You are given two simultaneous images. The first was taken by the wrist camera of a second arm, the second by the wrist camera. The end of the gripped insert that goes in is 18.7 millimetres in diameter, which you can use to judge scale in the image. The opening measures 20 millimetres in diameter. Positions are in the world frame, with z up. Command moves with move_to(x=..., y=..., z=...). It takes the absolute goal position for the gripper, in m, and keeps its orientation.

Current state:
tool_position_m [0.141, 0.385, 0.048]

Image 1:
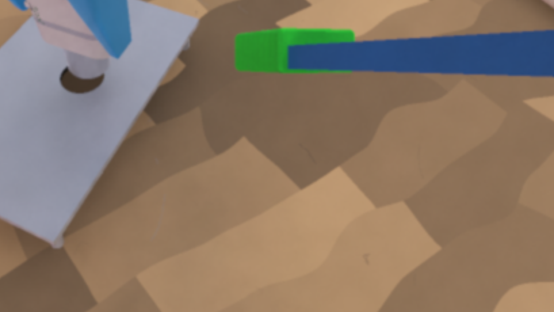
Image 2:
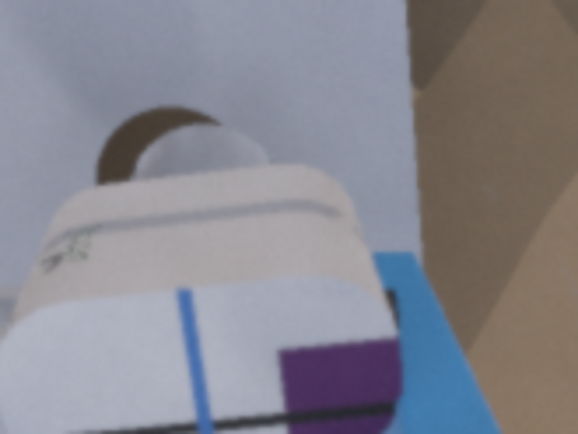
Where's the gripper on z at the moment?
0.048
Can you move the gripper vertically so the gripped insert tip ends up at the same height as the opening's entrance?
move_to(x=0.141, y=0.385, z=0.039)
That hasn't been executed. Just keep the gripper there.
move_to(x=0.141, y=0.385, z=0.048)
